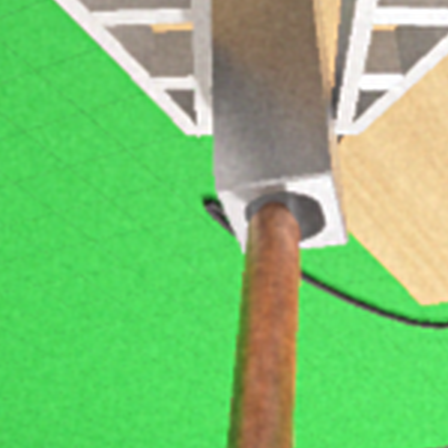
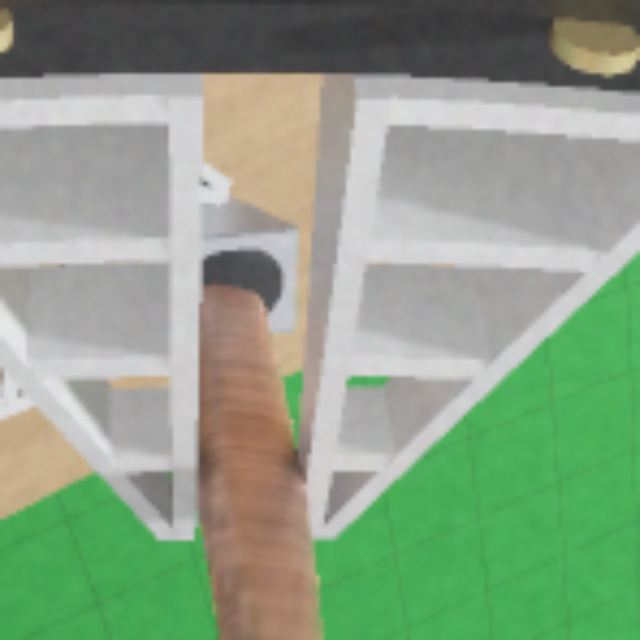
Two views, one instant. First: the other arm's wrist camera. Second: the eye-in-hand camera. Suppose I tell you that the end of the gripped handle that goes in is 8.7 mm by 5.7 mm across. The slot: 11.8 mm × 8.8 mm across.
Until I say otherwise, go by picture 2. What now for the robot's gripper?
Tilt the gripped handle's tail end 21.9° right, pivoting on its leading end. Twist it 9.2° counterclockwise, as seen from its tail end. Shift the gripped handle 1.9 mm right. Then slide it straight in.

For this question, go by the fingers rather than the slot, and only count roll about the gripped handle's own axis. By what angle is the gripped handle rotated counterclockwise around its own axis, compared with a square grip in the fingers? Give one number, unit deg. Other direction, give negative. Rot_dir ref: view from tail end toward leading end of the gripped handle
-9.7
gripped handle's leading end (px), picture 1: (275, 220)
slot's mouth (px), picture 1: (285, 218)
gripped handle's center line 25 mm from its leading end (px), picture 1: (264, 394)
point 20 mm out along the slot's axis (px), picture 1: (297, 388)
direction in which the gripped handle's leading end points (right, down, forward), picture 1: [0.09, -0.74, 0.66]
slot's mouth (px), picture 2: (235, 287)
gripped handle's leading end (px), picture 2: (223, 299)
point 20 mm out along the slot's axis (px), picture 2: (321, 339)
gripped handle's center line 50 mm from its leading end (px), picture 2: (252, 498)
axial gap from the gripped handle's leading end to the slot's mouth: 1.1 mm
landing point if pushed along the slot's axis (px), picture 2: (219, 297)
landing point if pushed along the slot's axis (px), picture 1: (274, 211)
